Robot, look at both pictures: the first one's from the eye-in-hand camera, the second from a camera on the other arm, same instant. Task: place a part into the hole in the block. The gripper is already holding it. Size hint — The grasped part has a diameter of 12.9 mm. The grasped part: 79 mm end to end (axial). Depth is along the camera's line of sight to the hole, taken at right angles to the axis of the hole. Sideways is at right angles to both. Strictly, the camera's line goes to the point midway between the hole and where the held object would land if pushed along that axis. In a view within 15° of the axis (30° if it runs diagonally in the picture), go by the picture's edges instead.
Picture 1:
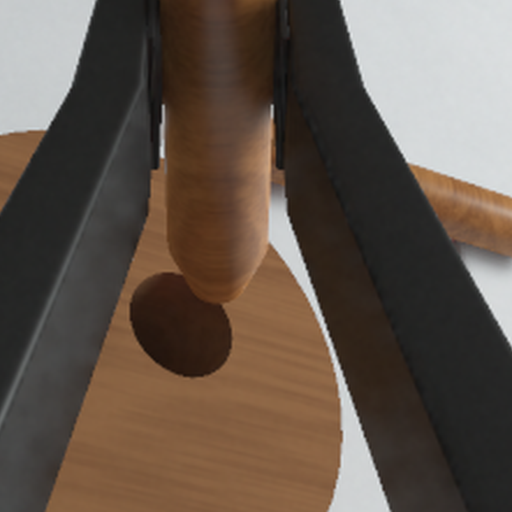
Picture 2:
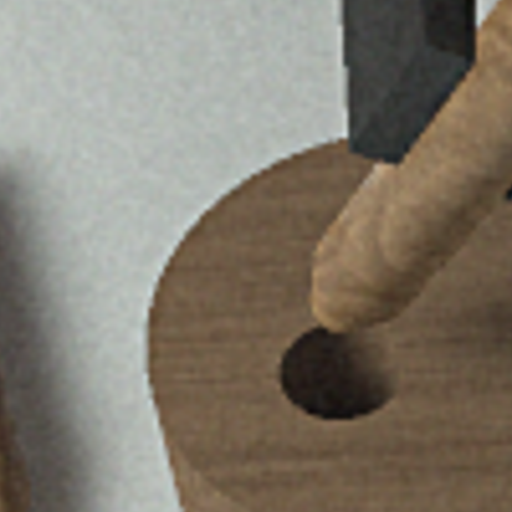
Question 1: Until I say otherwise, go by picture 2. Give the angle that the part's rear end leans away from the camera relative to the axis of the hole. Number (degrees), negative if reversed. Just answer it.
-10
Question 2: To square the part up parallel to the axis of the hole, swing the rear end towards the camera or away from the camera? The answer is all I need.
away
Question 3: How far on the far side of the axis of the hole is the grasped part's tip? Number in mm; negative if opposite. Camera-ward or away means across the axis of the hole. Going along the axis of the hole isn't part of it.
0.4
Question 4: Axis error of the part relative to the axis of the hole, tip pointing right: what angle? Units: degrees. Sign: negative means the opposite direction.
-27
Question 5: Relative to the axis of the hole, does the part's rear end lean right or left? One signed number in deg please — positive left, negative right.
-27
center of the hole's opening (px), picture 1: [181, 323]
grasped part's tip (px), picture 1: [217, 281]
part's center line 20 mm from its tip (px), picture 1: [217, 170]
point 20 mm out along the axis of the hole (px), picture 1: [251, 245]
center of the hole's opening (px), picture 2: [341, 370]
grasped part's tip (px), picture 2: [338, 307]
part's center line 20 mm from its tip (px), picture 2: [409, 218]
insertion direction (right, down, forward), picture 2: [0.01, 0.53, 0.85]
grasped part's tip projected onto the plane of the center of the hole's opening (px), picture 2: [345, 367]
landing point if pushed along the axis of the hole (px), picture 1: [178, 325]
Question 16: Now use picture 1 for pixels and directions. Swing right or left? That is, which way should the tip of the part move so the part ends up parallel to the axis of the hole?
left
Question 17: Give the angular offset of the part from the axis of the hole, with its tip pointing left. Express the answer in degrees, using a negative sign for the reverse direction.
-26
